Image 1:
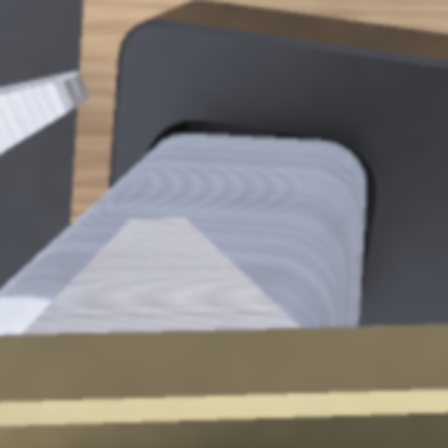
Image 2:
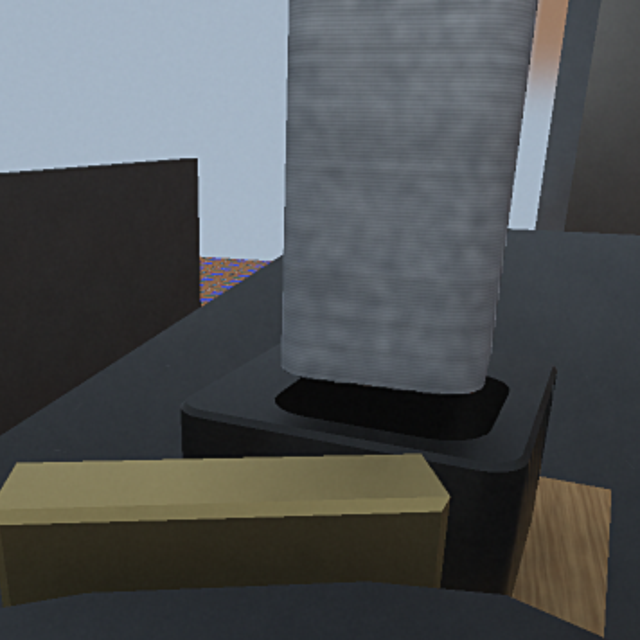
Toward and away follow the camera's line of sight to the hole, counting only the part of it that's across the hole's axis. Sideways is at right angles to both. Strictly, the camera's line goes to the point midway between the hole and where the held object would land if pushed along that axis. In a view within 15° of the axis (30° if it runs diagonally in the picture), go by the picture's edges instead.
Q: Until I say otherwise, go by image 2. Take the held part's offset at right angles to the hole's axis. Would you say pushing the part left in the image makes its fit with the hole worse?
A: Yes

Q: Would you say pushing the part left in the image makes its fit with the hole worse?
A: Yes

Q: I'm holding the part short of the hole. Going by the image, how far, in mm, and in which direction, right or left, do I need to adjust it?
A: 1.7 mm, right

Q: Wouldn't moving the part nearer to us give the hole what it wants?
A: Yes

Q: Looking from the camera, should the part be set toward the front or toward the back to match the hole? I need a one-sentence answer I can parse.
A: It should be set toward the front.
